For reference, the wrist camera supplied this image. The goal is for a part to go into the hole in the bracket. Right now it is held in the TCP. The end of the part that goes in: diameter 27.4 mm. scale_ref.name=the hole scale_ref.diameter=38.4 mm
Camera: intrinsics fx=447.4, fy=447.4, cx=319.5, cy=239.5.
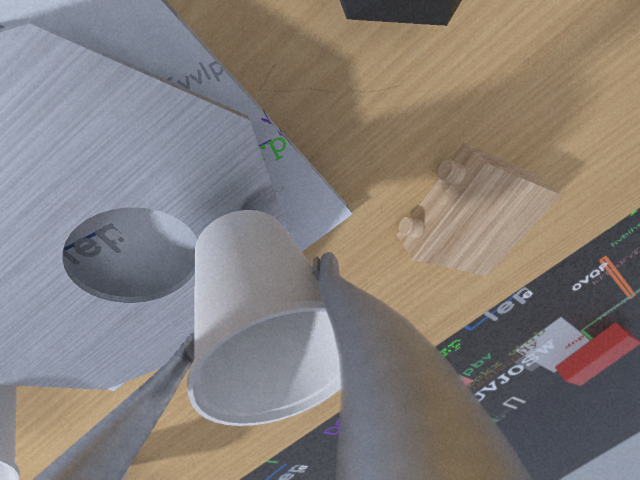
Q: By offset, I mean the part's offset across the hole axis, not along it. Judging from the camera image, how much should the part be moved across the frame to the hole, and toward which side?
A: 30.9 mm toward the left
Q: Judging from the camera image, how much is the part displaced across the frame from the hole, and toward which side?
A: 30.9 mm toward the right
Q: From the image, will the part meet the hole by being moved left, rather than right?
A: Yes
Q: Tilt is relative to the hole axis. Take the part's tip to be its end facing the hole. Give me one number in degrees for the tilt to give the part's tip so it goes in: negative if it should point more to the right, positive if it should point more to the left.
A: -2°
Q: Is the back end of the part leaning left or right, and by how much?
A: Right, 2°
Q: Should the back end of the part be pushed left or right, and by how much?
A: Left, 2°
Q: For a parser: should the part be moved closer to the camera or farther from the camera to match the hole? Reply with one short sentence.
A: It should be moved farther from the camera.
